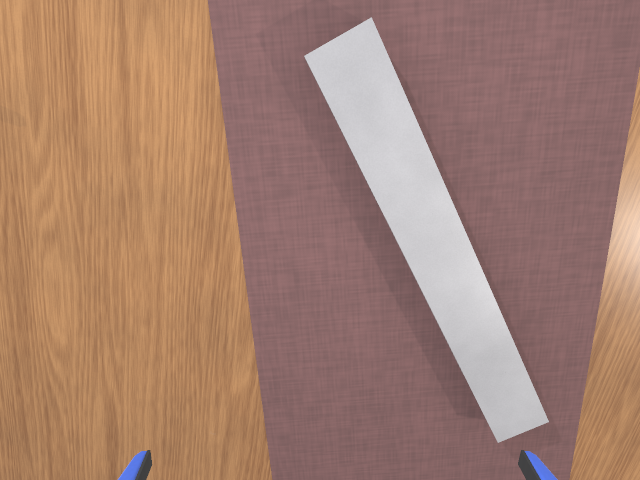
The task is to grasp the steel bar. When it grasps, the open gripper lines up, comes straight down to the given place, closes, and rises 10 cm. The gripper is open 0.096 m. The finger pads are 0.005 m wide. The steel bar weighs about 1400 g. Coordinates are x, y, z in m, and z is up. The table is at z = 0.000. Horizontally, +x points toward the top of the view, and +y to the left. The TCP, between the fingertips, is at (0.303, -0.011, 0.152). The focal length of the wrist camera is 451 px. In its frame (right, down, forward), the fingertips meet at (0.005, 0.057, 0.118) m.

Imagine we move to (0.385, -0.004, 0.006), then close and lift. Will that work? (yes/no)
no

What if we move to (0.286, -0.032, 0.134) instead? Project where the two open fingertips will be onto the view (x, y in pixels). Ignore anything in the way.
(246, 450) and (552, 450)

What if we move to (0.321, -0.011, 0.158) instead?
(133, 417) and (541, 418)
